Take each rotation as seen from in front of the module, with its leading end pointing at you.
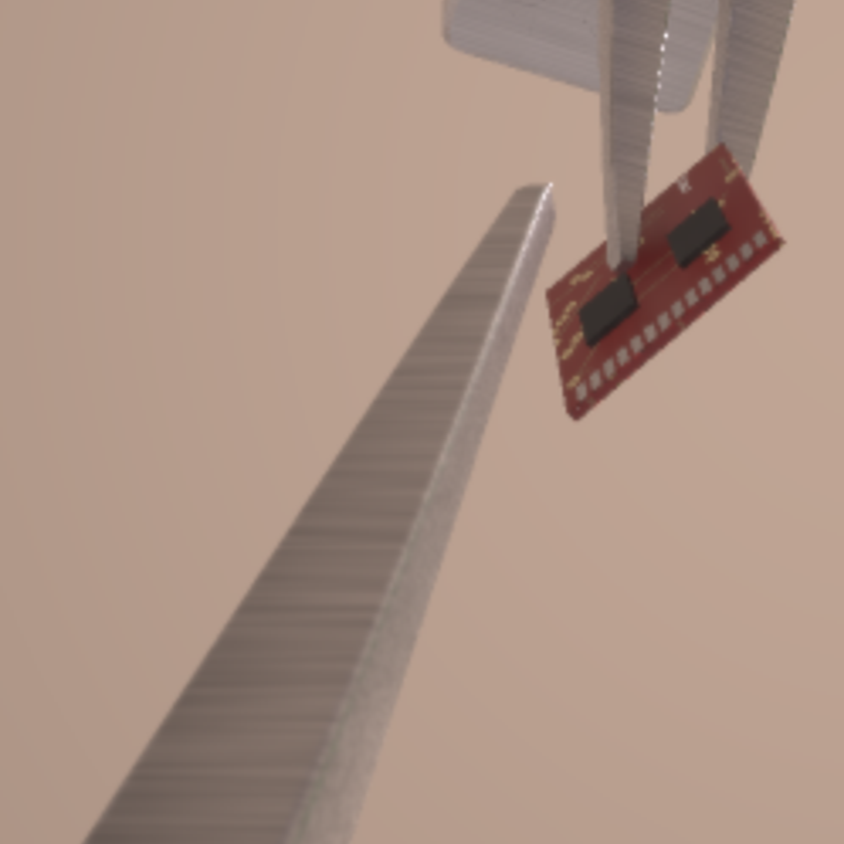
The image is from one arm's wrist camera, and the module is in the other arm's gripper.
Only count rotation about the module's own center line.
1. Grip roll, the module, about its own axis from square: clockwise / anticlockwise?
clockwise
